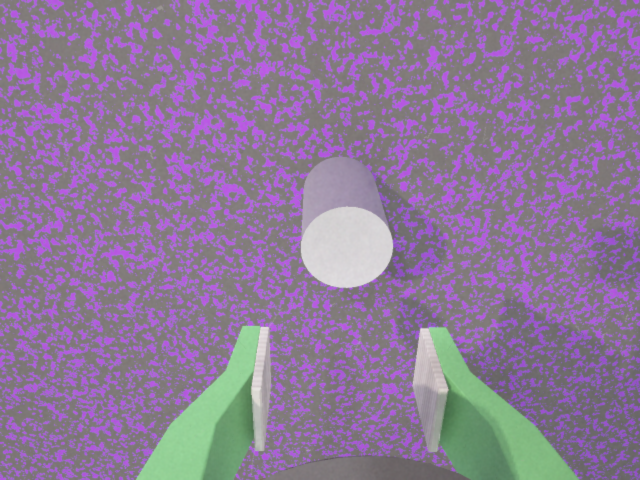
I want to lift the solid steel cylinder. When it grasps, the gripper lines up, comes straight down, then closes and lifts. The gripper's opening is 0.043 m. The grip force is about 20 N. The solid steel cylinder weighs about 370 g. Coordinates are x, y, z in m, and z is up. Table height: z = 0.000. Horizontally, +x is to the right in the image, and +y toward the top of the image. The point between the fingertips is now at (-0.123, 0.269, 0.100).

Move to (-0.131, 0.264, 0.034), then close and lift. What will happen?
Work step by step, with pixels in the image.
Open fingertips: (265, 259) and (369, 260)
Their height above the table: 0.034 m
Way in: a finger hits the solid steel cylinder at (381, 264).
Answer: A finger hits the solid steel cylinder on the way in.
